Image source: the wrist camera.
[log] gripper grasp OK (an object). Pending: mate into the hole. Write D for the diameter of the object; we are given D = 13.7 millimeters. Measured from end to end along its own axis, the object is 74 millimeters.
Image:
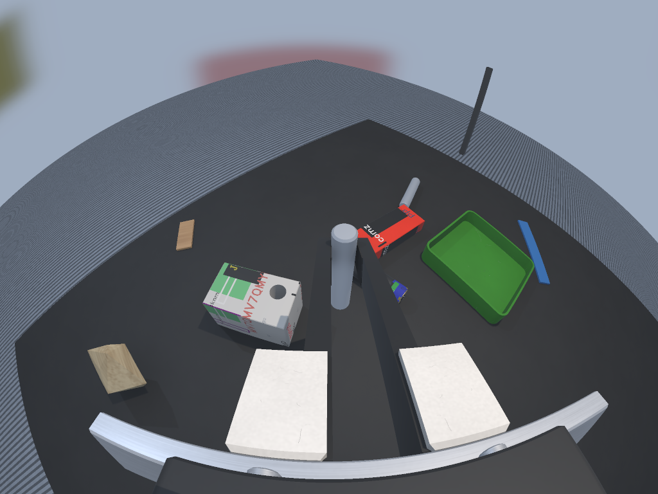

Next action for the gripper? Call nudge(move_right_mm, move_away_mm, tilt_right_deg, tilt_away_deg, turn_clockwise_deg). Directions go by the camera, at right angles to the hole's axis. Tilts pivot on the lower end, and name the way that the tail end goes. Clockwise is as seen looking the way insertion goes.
nudge(-47.8, 22.5, 3, -1, 0)

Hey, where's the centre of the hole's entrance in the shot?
(277, 291)

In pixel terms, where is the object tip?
(340, 302)

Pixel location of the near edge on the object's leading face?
(340, 308)

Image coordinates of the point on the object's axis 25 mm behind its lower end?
(341, 283)

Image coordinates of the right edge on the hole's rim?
(286, 291)

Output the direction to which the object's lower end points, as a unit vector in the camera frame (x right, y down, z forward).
[0.00, 0.65, 0.76]

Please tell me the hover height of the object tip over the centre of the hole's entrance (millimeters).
19.7

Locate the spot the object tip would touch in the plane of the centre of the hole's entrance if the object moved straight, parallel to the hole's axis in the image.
(338, 313)
